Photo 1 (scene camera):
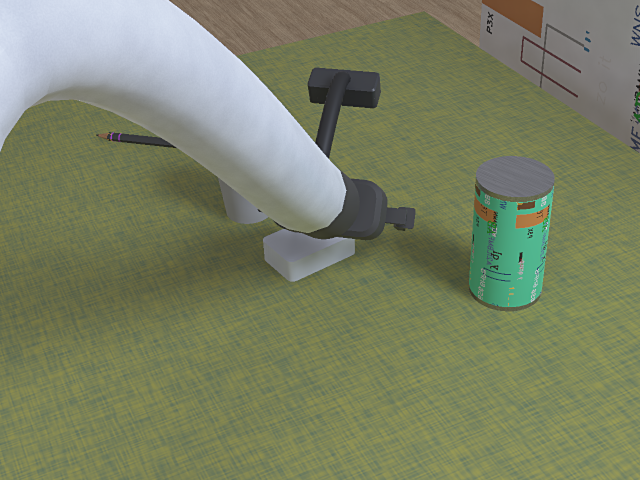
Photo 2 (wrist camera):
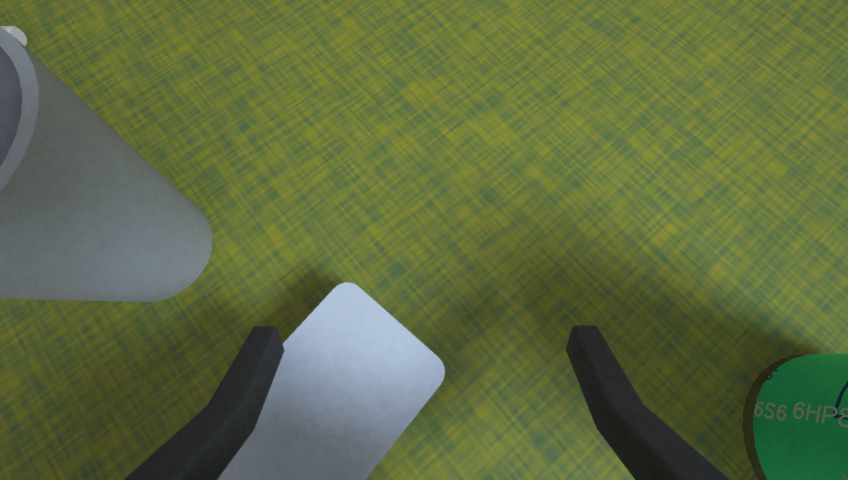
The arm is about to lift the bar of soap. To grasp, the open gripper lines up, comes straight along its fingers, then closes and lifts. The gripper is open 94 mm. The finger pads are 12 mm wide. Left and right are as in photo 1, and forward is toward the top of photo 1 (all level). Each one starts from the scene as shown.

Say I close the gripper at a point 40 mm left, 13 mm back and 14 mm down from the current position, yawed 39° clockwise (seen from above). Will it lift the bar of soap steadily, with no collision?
Yes

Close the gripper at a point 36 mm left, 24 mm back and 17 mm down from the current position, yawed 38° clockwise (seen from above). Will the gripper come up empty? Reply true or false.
false

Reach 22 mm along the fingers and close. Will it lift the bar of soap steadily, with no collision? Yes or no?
No
